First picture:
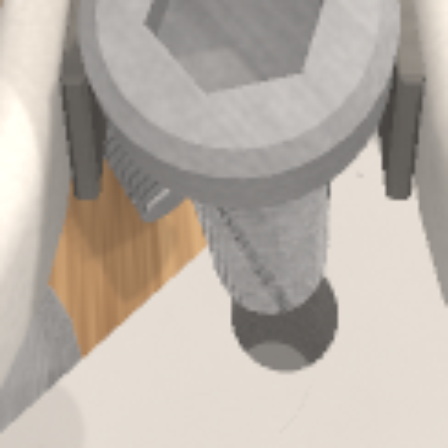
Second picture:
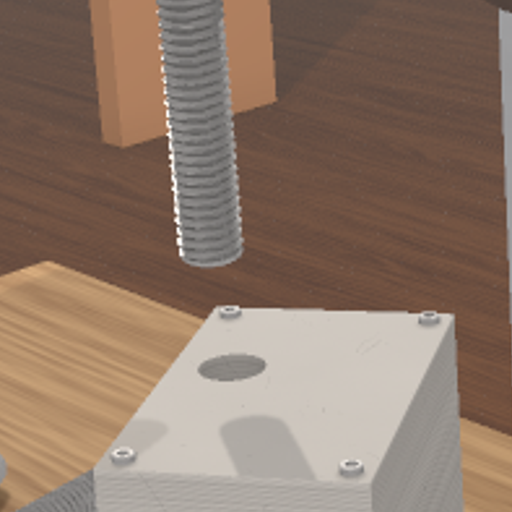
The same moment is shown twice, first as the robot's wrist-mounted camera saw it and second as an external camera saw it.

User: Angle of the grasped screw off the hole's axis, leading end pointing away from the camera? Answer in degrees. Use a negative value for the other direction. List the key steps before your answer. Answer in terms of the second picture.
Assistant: If it were straight, the grasped screw would be seen about 70° from end-on
It's seen about 64° from end-on
Its rear end leans 70 - 64 = 6° towards the camera, so its leading end points away from the camera
Final answer: 6

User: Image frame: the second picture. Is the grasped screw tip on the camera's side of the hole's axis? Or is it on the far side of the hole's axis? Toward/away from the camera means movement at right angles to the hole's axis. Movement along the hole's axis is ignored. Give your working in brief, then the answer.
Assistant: The second picture: leading end at [211, 254], hole at [232, 367]
The first picture: leading end at [270, 254], hole at [284, 312]
Let g be the gap along the axis, d the offset away from the second picture's camera, and s the offset to the right in the second picture
s ≈ -2.8 mm
In the second picture it looks 27.6 mm out along the axis: 0.92 g + 0.38 d = 27.6
In the first picture it looks 6.8 mm out along the axis: 0.24 g + 0.91 d - 0.34 s = 6.8
Solving: g = 30.7 mm, d = -1.7 mm
Final answer: camera's side
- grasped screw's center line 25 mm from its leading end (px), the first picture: [264, 213]
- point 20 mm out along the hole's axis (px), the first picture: [289, 276]
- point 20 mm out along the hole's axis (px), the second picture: [225, 291]
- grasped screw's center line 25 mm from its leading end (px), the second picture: [203, 159]
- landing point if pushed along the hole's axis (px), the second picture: [221, 370]
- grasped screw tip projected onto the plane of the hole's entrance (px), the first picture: [264, 311]
